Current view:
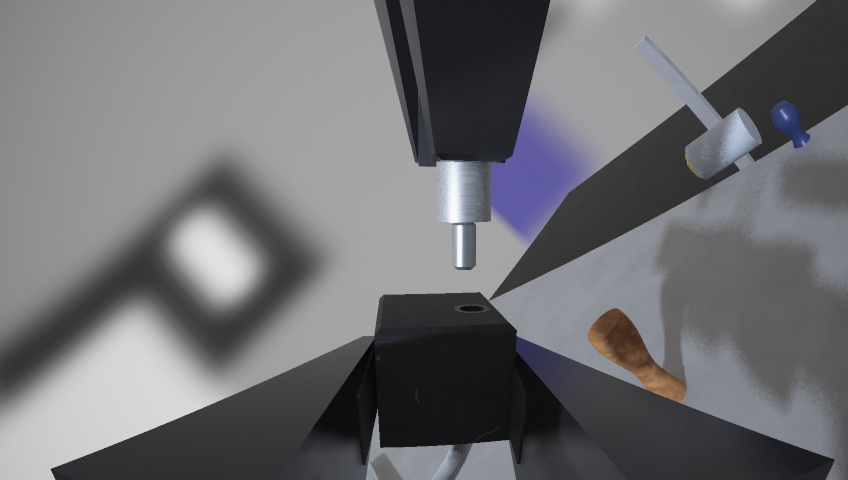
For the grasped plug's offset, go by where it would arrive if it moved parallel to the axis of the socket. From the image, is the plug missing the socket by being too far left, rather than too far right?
Yes
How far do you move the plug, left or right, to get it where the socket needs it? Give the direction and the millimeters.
1.9 mm right
